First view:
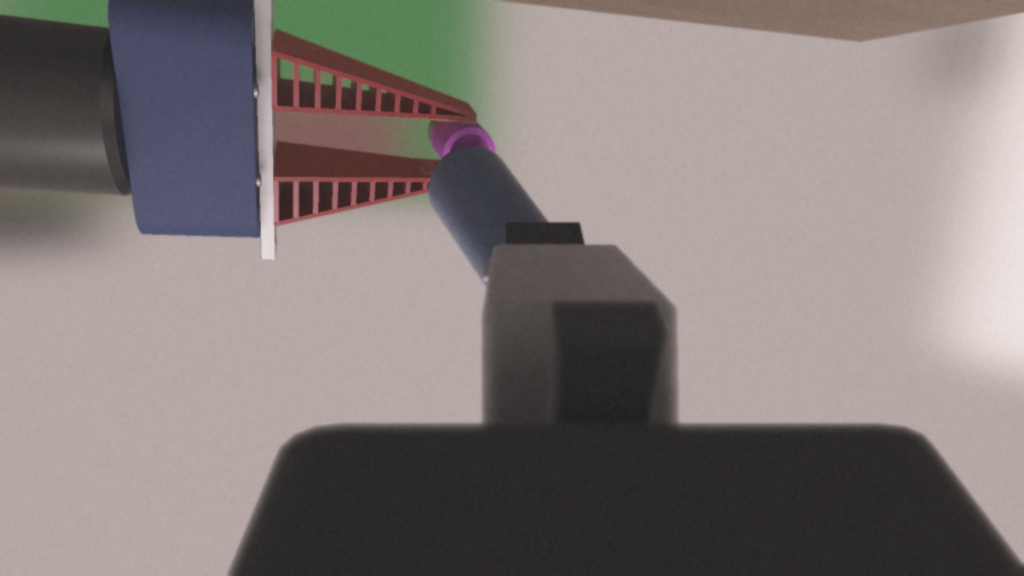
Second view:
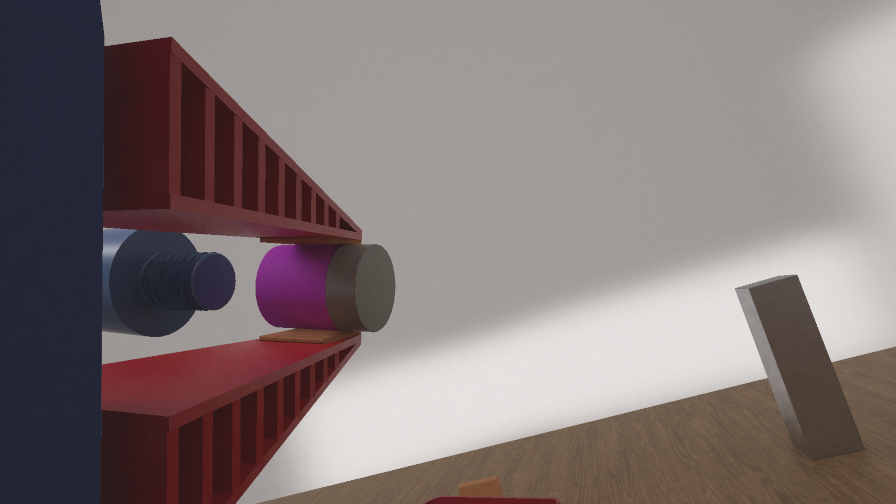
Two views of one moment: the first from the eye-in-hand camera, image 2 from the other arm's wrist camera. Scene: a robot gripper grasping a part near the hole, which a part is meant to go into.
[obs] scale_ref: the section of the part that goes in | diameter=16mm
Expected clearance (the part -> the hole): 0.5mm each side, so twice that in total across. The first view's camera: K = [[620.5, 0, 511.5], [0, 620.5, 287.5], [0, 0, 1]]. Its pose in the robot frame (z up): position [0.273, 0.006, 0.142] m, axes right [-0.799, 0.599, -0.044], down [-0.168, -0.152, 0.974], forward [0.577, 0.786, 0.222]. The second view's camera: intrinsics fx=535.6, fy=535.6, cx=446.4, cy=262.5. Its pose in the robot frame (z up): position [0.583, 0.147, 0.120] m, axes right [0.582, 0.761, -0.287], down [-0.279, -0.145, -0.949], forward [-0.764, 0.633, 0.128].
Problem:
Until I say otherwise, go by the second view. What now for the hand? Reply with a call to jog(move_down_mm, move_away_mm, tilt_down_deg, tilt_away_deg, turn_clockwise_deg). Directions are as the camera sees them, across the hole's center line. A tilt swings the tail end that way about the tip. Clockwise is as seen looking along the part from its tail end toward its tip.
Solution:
jog(0.9, 9.3, 0, 0, 0)
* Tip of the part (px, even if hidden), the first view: (456, 168)
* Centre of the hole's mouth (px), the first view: (469, 154)
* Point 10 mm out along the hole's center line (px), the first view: (476, 162)
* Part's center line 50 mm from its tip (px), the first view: (496, 224)
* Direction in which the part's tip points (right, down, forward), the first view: [-0.33, -0.51, 0.79]
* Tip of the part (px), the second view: (216, 281)
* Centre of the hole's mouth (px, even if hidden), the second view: (282, 286)
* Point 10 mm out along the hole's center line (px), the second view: (252, 285)
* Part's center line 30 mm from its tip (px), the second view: (132, 280)
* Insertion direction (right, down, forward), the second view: [0.94, 0.00, -0.34]
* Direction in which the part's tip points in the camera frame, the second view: [0.94, 0.00, -0.34]
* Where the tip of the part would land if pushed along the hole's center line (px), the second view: (260, 282)
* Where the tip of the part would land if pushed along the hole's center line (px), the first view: (447, 155)
